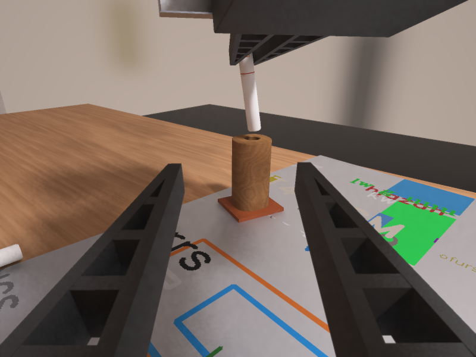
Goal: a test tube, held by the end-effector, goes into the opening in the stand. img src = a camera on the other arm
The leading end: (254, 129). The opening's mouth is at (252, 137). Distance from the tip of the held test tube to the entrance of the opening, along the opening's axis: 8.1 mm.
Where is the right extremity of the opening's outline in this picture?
(259, 138)

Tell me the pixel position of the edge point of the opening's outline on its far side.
(252, 135)

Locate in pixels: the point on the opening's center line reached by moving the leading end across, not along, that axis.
(252, 128)

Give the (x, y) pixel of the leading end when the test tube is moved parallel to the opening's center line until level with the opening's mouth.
(254, 139)

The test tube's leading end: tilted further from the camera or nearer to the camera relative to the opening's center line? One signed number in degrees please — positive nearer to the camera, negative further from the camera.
-3

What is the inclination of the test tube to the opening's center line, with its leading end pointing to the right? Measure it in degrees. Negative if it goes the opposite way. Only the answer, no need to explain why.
9

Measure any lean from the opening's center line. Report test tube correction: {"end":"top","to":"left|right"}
{"end":"top","to":"right"}

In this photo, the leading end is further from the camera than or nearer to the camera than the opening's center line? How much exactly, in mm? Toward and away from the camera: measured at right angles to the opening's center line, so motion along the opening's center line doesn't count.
Can't tell exactly from this view: probably between 15.0 mm nearer and 1.0 mm nearer. A closer look or another angle would help.
